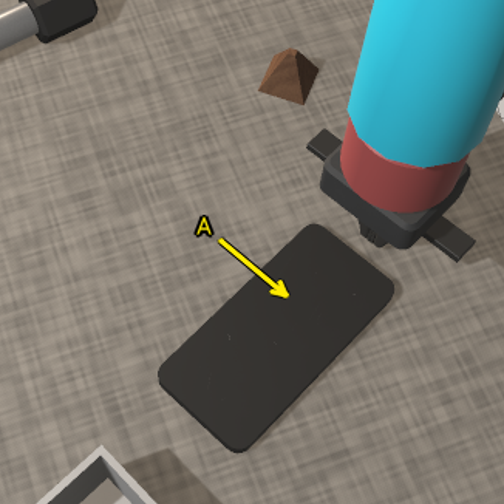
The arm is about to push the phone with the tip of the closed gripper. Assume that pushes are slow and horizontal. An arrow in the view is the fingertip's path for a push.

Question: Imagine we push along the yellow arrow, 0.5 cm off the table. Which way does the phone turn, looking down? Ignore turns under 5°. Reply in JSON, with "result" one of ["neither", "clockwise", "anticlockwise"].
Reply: {"result": "clockwise"}
